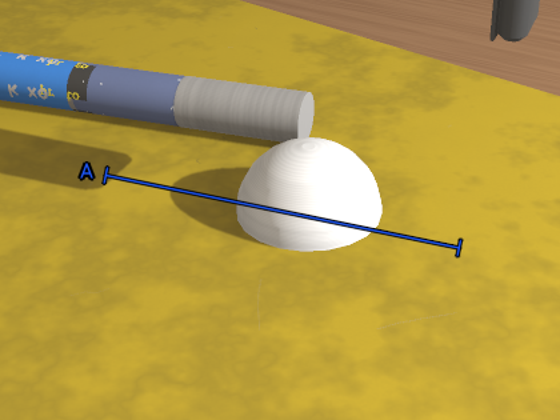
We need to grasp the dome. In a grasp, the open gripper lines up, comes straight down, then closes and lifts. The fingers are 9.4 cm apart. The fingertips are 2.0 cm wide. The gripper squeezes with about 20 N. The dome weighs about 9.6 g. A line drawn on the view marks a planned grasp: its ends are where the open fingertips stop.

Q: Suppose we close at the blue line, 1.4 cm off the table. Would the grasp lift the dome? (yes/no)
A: no
